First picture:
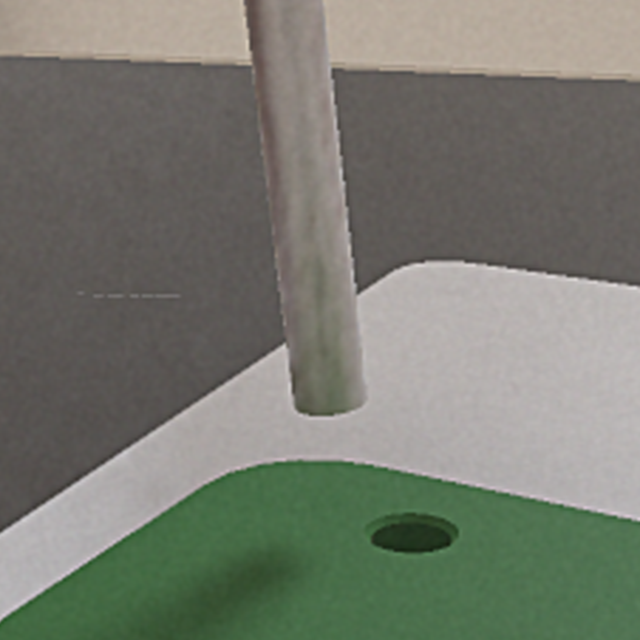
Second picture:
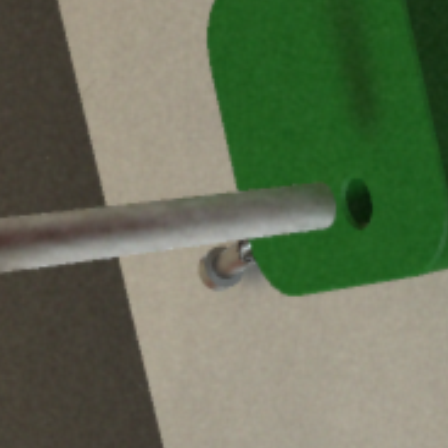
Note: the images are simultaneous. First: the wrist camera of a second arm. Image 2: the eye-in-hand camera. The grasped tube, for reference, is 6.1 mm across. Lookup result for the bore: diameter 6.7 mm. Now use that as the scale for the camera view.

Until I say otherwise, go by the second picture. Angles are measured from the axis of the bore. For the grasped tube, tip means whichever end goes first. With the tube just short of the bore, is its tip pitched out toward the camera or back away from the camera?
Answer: Back away from the camera
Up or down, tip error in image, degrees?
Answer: Down 3°
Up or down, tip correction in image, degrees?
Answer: Up 3°
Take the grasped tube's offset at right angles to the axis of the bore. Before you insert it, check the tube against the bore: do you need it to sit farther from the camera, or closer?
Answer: Farther
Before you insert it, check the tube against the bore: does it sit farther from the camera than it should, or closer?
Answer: Closer
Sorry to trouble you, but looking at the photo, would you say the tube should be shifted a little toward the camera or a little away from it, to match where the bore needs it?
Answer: away
